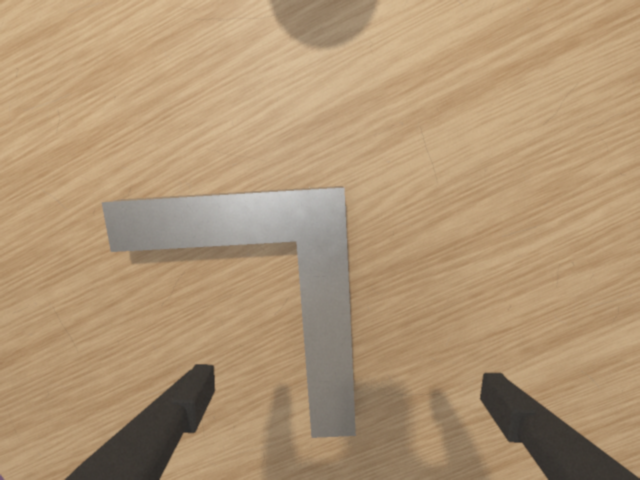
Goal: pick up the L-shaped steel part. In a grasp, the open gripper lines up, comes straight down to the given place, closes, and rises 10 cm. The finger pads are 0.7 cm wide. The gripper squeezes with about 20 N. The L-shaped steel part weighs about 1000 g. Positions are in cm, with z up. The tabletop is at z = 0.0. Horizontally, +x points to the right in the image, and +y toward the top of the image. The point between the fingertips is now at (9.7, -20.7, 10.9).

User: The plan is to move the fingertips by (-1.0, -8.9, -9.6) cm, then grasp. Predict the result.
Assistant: It swings in the fingers, since they grip too far from its center of mass.
